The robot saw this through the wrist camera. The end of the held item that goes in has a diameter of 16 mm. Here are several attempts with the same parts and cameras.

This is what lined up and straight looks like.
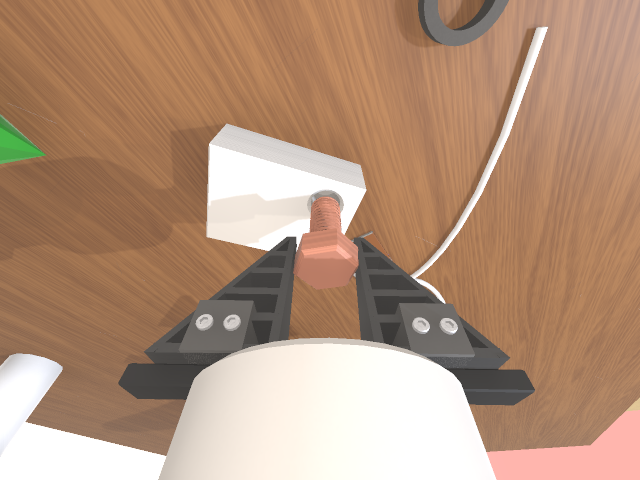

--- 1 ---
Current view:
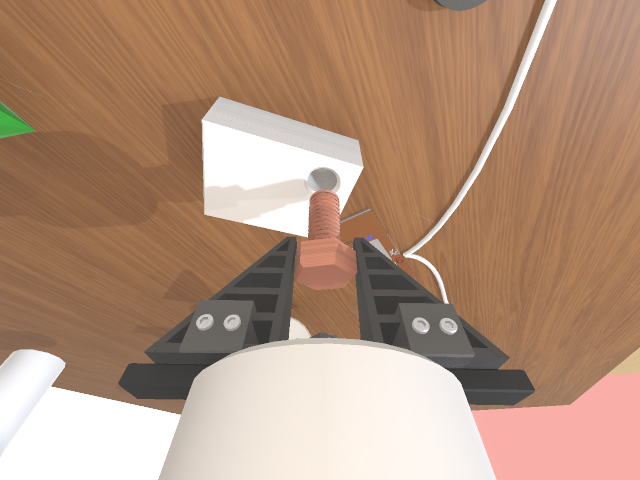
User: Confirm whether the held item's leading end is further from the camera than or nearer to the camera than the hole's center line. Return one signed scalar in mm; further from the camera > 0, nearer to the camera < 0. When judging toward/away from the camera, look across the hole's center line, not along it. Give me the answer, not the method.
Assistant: 2.6

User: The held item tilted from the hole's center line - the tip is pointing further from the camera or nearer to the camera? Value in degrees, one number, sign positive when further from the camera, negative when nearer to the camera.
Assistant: -7

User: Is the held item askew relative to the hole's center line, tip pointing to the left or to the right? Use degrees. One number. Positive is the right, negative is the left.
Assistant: 0
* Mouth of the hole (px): [322, 183]
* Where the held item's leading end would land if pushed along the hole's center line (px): [324, 187]

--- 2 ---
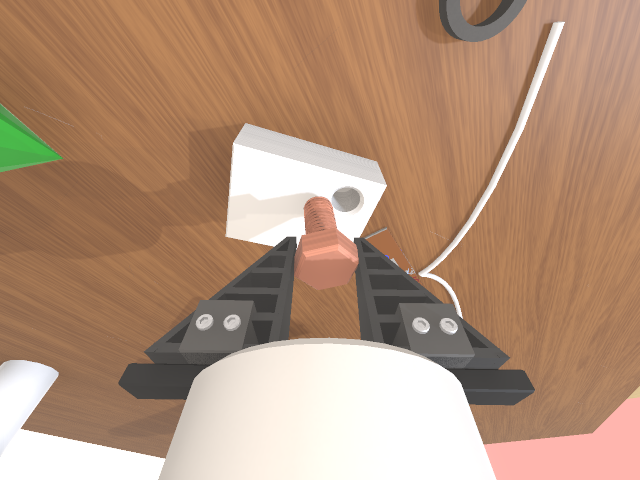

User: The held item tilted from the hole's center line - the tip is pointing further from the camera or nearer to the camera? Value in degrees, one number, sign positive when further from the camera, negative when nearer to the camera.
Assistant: -1

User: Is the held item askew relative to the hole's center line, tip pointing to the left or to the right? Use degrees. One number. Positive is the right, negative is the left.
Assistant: -4
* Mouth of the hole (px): [346, 202]
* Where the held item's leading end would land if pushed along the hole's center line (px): [317, 202]

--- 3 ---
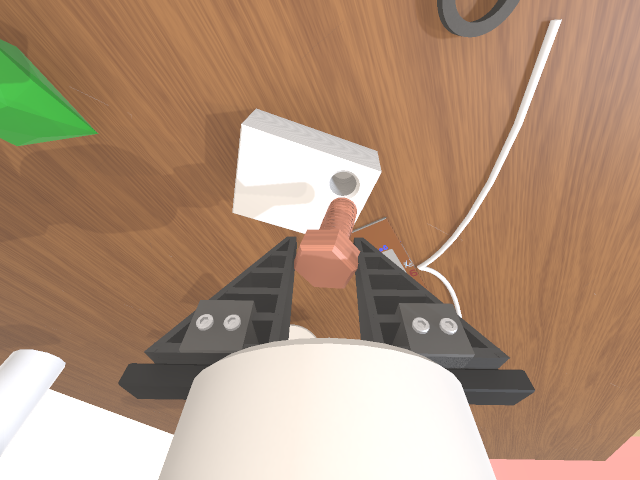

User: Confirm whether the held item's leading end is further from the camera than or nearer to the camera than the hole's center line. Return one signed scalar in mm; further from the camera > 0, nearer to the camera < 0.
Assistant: 2.5

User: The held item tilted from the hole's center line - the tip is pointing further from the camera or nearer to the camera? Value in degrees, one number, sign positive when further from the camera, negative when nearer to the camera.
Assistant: 1

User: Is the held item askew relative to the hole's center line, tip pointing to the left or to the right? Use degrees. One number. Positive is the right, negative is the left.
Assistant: 10
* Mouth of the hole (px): [342, 185]
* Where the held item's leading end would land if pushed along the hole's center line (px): [343, 189]
